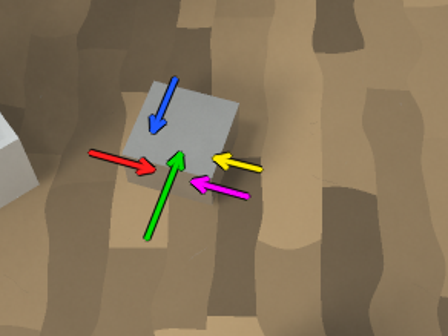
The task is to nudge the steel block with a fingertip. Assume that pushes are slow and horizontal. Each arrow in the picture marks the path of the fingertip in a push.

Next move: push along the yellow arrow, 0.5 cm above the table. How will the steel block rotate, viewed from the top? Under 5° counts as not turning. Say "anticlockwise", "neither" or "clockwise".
neither
